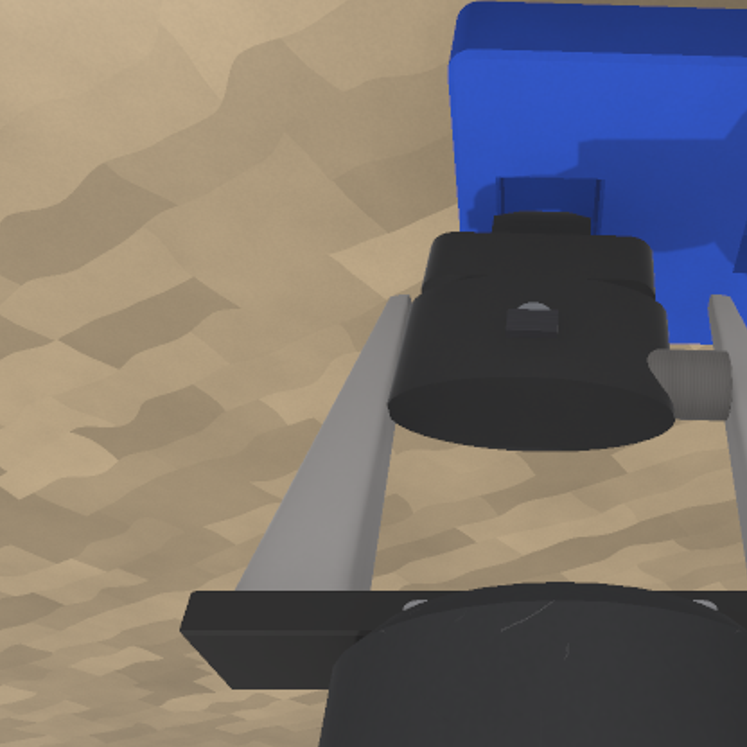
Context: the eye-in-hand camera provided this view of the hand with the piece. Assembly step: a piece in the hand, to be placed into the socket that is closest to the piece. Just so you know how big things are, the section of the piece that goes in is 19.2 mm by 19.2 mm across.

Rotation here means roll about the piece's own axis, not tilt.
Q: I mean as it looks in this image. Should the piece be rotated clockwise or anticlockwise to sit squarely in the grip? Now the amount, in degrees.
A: 0 degrees
